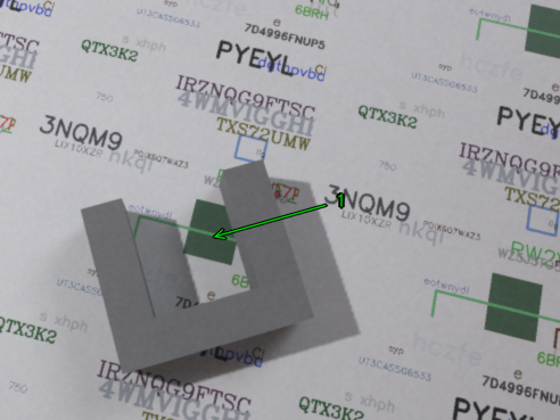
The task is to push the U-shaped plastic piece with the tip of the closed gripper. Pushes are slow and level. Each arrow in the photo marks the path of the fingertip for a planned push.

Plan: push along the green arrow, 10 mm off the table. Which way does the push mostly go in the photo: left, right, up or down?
left

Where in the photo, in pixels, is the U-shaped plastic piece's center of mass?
(198, 280)

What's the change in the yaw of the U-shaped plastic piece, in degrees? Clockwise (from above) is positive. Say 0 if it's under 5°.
-18
